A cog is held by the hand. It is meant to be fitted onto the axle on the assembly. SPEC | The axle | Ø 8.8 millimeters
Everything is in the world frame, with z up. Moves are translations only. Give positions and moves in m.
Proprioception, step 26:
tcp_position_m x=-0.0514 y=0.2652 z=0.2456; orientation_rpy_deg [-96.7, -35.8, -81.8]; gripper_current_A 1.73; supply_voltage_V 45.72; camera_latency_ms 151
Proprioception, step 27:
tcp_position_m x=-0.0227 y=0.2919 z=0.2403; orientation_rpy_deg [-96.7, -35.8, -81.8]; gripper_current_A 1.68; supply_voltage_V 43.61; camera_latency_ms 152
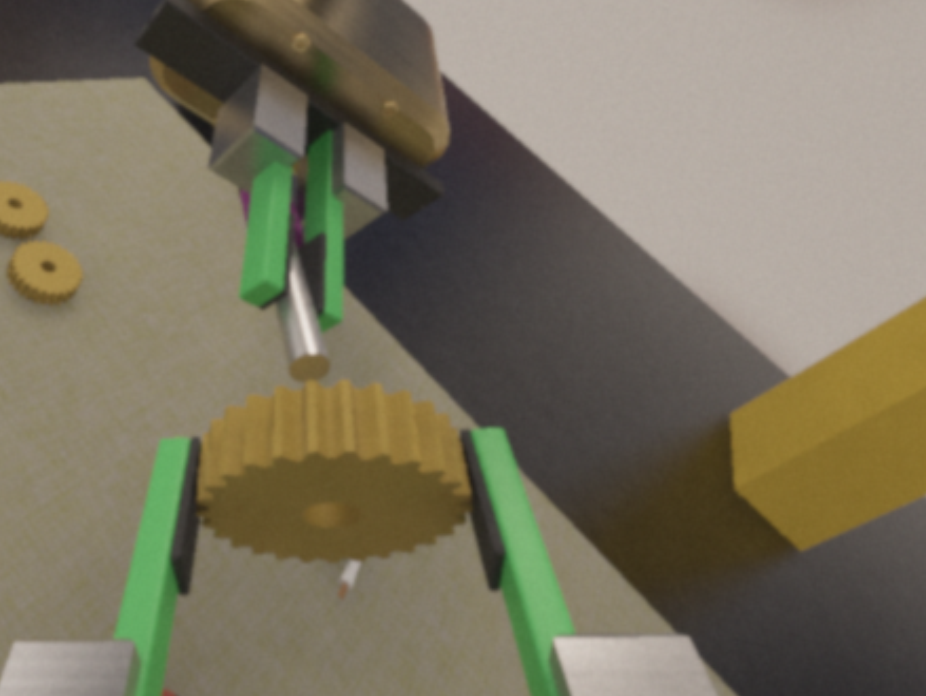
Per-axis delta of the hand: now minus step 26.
x=0.0287 y=0.0267 z=-0.0053
